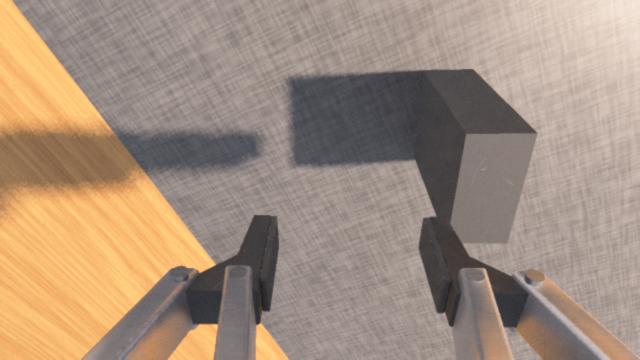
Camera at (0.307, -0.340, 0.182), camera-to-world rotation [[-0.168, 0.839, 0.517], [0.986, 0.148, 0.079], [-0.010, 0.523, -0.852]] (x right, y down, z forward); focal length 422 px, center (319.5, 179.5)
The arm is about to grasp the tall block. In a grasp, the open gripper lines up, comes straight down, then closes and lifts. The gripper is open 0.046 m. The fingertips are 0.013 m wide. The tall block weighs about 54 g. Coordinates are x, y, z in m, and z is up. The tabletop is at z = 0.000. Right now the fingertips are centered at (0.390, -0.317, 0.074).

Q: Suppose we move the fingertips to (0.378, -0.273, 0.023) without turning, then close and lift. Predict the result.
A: It's held firmly, and lifts cleanly.

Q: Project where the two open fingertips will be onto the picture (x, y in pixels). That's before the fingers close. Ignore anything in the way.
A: (397, 146) and (506, 147)
